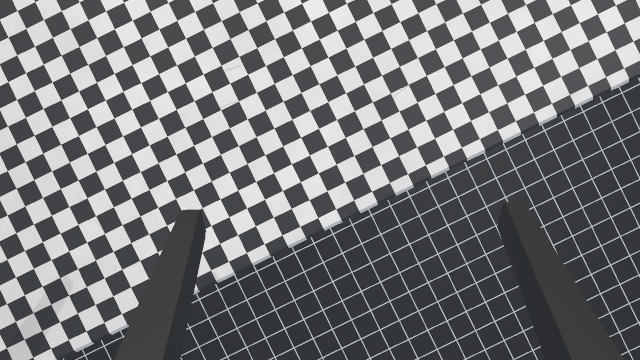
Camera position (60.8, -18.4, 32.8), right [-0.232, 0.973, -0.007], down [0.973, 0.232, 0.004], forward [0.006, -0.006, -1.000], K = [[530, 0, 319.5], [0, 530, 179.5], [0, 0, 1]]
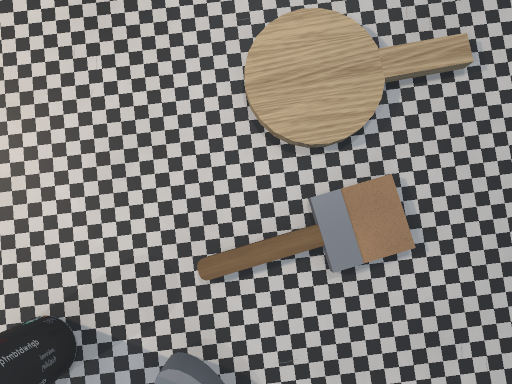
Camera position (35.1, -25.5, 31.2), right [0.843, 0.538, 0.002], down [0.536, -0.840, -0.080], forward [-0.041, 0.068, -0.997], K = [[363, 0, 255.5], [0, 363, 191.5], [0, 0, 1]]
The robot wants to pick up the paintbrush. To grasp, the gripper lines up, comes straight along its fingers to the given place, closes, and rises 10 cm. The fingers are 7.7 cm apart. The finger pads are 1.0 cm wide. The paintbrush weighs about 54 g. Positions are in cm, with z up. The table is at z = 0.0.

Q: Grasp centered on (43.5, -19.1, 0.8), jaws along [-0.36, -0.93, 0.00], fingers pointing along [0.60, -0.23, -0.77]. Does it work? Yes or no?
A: No
